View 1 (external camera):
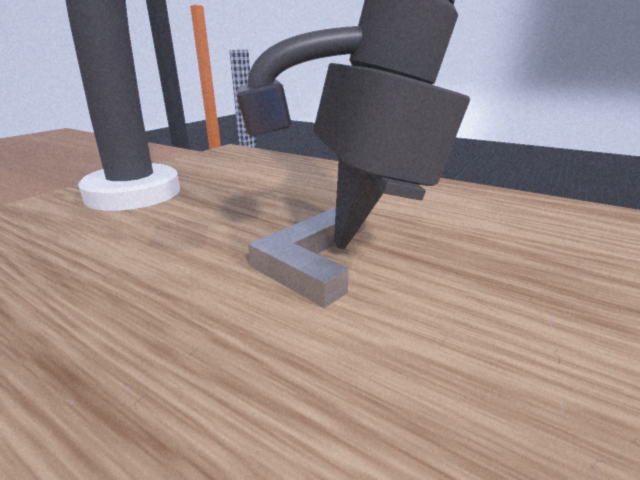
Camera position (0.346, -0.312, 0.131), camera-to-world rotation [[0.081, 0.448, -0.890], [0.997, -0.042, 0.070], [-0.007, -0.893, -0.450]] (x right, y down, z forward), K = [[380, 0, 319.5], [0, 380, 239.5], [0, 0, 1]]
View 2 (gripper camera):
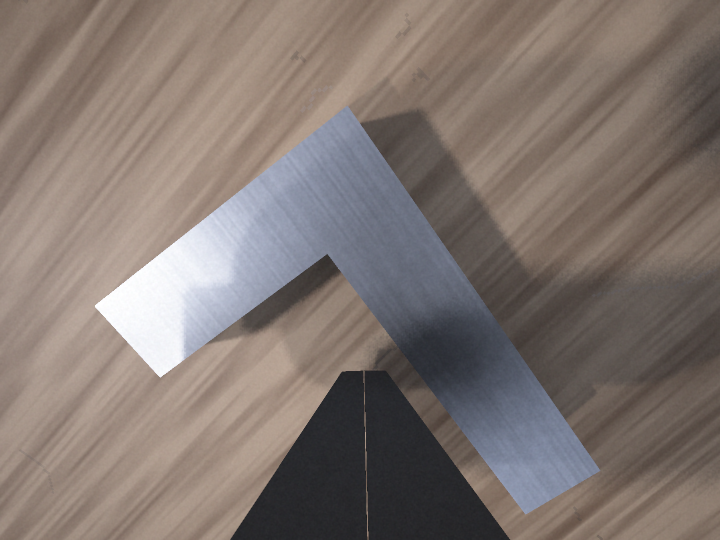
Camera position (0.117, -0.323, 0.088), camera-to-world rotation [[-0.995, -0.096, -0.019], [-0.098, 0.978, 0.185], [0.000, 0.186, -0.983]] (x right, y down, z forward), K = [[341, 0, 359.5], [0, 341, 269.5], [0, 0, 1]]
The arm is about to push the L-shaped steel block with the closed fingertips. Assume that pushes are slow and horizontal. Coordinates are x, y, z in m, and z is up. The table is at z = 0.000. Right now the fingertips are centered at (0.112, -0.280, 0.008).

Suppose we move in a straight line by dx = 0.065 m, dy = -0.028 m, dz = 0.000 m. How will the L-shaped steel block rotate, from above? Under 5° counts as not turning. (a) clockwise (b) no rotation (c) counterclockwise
a

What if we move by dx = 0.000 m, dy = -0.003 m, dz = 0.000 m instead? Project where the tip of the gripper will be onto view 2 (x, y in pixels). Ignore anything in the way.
(365, 364)

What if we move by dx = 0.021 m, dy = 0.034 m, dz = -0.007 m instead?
(280, 464)

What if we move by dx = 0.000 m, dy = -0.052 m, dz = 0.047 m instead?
(428, 106)
